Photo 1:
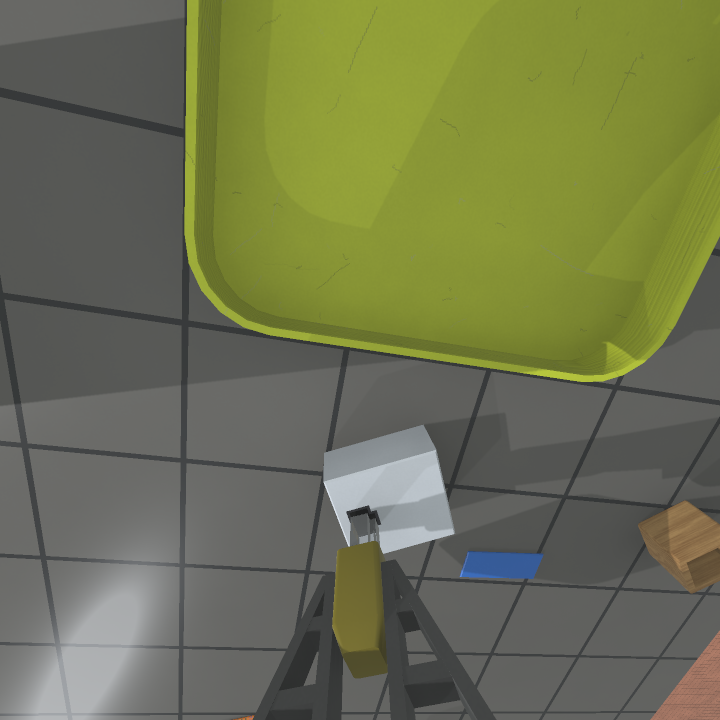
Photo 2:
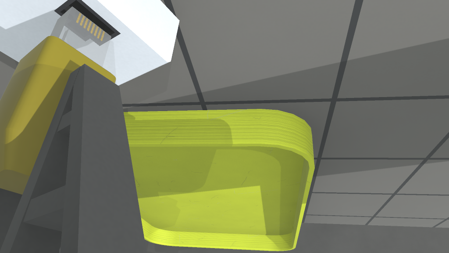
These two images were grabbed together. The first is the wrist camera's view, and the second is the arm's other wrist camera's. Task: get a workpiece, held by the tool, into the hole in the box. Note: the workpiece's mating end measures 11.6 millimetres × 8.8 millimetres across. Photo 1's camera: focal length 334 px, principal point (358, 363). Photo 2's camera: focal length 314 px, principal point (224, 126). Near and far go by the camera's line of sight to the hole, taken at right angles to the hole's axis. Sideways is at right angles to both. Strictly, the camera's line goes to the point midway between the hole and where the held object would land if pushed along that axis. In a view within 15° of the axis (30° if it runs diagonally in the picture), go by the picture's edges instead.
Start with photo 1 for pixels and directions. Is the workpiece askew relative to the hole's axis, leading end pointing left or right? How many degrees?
Right, 4.7°
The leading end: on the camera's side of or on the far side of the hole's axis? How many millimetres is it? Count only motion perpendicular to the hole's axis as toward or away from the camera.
0 mm
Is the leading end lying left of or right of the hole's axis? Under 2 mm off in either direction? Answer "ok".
ok
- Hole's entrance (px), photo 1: (362, 521)
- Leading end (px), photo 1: (363, 525)
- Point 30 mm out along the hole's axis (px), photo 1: (371, 598)
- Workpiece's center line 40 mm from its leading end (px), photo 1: (365, 643)
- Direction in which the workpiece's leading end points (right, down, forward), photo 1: [0.00, -0.35, 0.94]
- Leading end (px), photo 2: (85, 27)
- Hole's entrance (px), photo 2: (88, 22)
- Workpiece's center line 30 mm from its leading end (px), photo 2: (50, 121)
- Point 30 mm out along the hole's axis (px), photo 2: (47, 116)
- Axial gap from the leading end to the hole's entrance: 2 mm
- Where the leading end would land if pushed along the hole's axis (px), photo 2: (87, 22)
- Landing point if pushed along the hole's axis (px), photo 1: (362, 521)
